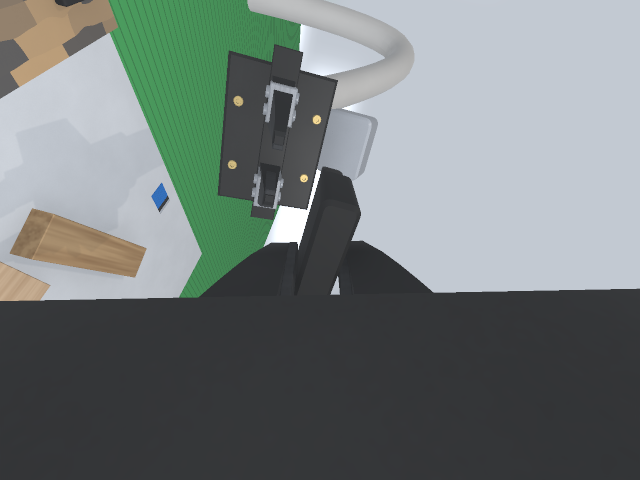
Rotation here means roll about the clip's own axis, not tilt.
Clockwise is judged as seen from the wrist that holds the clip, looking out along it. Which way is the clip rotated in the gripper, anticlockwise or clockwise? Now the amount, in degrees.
clockwise, 17°

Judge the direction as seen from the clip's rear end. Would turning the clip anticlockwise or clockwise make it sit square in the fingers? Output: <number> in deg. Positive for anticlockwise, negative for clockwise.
+17

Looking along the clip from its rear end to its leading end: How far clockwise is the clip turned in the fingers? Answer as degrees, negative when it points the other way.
+17
